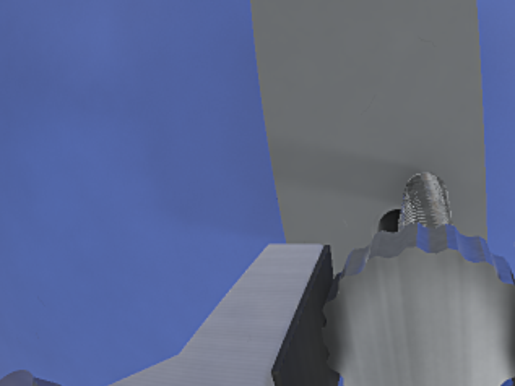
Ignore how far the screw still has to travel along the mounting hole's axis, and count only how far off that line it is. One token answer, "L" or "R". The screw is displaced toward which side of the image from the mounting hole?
R
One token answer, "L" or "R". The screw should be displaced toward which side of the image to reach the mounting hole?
L
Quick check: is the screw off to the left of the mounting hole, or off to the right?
It's off to the right.
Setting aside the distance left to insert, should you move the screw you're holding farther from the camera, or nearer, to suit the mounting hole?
Farther
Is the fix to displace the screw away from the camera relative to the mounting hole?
Yes
